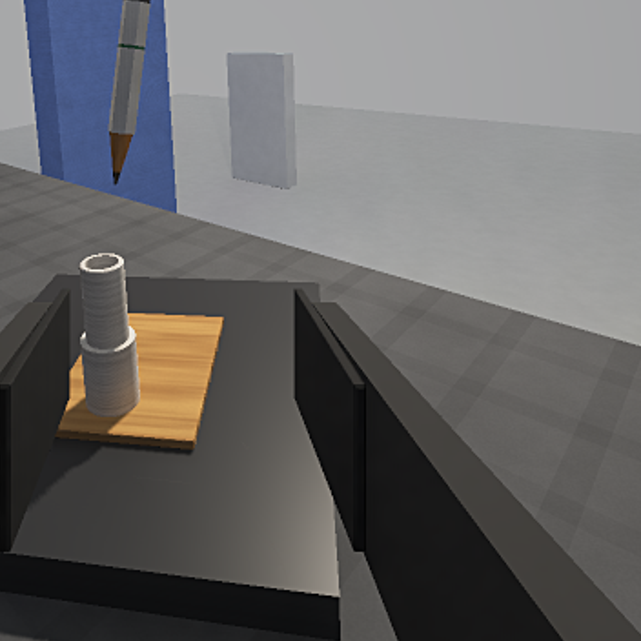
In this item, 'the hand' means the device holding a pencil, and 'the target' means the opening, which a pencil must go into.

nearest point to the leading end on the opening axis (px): [94, 183]
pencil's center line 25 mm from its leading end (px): [124, 105]
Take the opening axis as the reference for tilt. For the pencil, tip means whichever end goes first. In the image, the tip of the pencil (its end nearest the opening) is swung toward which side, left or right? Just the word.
left
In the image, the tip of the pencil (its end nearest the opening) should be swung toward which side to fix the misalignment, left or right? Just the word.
right
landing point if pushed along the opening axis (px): [121, 264]
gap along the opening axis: 26.6 mm
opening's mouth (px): [101, 262]
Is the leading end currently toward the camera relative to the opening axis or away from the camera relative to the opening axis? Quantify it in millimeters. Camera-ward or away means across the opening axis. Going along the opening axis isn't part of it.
3.4 mm toward
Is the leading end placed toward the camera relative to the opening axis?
yes
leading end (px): [115, 184]
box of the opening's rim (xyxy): [84, 255, 118, 269]
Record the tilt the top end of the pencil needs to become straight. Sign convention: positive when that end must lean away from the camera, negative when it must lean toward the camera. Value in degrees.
-5°
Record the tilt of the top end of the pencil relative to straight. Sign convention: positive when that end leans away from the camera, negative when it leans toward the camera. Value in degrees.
5°
